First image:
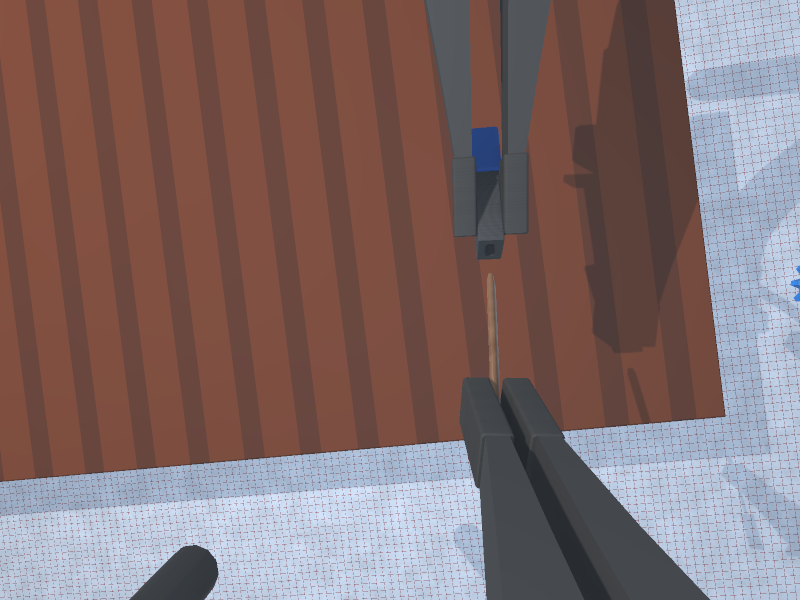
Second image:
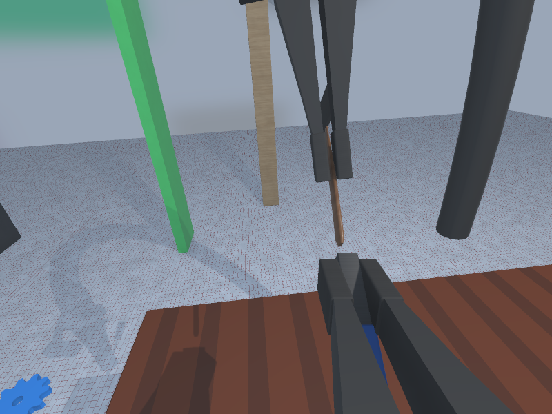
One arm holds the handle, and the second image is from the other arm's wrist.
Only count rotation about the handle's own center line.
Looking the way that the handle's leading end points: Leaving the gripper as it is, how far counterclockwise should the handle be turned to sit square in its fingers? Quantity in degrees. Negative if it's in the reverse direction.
-21
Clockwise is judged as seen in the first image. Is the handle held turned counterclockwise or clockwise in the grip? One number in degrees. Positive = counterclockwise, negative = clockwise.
21
